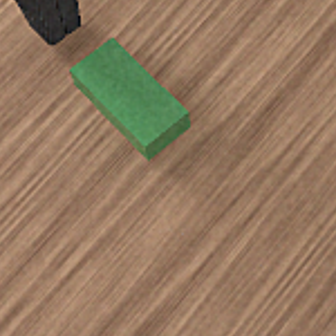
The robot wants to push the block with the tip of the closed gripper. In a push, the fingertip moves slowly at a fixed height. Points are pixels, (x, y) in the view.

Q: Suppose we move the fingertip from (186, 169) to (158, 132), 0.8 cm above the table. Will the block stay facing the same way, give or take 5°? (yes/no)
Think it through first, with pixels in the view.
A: In the view, it goes mostly up.
The center of mass is at (130, 98).
The push's line passes through the center of mass.
Pushing up, through the center of mass, slides it with almost no turn.
Answer: yes
